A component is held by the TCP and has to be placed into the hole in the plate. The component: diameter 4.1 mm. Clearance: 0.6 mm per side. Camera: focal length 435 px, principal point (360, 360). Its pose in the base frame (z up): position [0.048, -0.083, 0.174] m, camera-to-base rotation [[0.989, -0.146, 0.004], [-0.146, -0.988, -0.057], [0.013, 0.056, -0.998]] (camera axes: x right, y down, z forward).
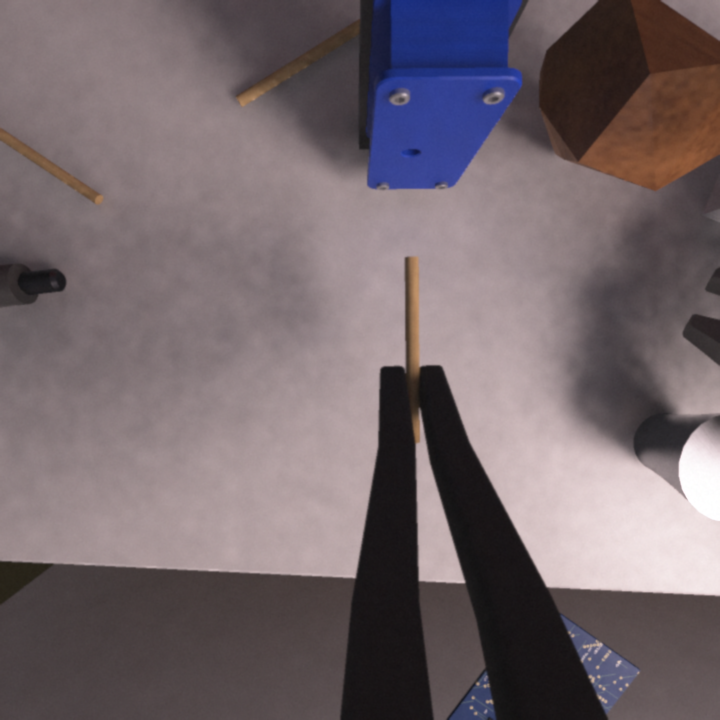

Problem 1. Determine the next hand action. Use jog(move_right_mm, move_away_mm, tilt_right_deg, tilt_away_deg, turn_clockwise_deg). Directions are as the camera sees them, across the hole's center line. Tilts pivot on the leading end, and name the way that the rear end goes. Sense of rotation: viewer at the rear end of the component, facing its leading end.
jog(0.1, 0.5, 0, 0, 0)
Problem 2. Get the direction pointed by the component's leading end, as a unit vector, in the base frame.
[0.13, 0.99, 0.00]
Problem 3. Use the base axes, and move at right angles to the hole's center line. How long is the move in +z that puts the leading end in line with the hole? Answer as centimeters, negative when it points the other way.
-0.05
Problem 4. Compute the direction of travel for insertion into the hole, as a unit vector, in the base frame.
[0.13, 0.99, 0.00]
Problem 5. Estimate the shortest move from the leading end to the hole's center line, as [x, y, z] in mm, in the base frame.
[0.1, 0.0, -0.5]
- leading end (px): (411, 257)
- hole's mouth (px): (410, 153)
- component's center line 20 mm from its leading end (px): (412, 325)
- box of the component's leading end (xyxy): [404, 256, 418, 258]
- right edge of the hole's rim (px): (420, 152)
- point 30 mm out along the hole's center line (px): (411, 257)
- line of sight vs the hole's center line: 68.0°
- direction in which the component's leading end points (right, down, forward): [-0.01, -1.00, -0.06]
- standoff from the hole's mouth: 3.01 cm
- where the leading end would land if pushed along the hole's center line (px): (410, 152)
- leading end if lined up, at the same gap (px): (411, 257)
